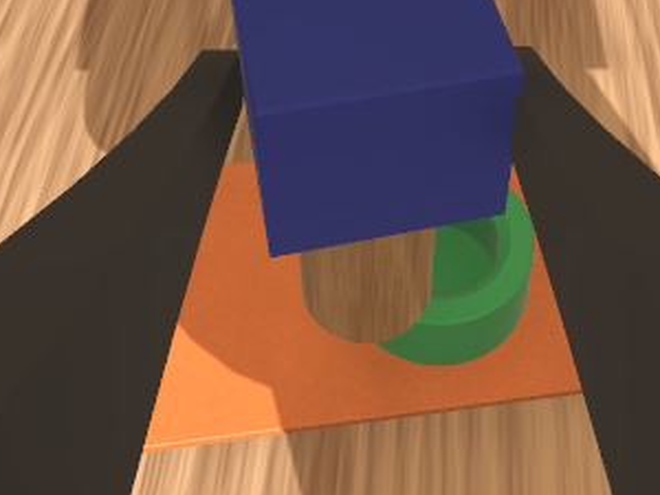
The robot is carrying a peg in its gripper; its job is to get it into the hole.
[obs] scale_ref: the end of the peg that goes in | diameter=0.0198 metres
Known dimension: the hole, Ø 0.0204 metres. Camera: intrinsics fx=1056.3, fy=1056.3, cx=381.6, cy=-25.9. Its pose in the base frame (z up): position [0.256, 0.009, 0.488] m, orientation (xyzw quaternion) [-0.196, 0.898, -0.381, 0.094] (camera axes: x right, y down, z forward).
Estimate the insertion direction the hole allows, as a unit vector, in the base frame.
[0.00, 0.00, -1.00]

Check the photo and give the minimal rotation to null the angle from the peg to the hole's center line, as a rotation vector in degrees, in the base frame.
[-2, 1, 0]

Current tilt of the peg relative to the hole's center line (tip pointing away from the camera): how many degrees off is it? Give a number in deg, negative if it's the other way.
-1

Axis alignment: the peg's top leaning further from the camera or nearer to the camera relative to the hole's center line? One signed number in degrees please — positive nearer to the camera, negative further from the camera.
-1

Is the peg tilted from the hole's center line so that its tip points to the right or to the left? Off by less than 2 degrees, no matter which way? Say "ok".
ok

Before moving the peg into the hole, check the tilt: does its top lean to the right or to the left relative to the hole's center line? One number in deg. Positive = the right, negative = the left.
+1

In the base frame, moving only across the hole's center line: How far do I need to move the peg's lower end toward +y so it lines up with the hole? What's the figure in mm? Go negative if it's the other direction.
-16

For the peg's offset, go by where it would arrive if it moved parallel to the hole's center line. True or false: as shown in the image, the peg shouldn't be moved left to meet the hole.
True

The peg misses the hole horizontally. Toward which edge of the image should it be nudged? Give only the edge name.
right

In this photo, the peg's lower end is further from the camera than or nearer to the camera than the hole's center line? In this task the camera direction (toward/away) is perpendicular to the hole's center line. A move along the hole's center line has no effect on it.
nearer
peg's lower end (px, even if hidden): (366, 289)
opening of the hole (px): (438, 234)
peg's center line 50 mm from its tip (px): (364, 69)
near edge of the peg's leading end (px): (366, 337)
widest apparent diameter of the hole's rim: 123 px
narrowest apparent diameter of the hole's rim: 106 px
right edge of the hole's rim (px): (499, 233)
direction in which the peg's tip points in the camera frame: [0.00, 0.73, 0.68]
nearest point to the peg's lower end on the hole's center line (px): (438, 218)
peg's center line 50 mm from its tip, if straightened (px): (354, 75)
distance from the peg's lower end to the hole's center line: 17 mm
